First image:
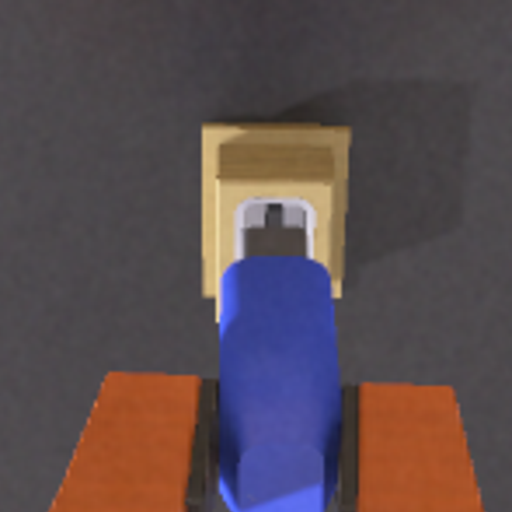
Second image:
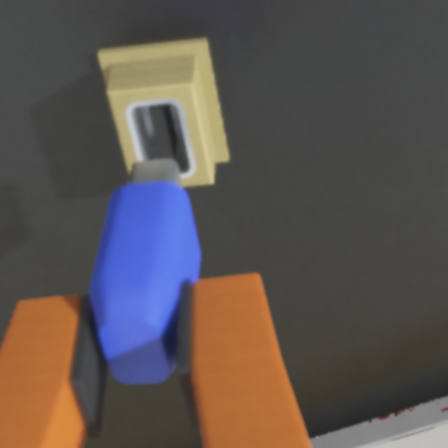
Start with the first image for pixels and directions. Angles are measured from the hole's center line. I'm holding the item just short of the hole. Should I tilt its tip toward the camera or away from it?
Away from the camera.
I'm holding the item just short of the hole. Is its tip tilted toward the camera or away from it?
Toward the camera.
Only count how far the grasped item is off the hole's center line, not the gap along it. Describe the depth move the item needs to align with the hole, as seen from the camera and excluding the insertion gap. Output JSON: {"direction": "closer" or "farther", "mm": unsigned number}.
{"direction": "farther", "mm": 3.6}
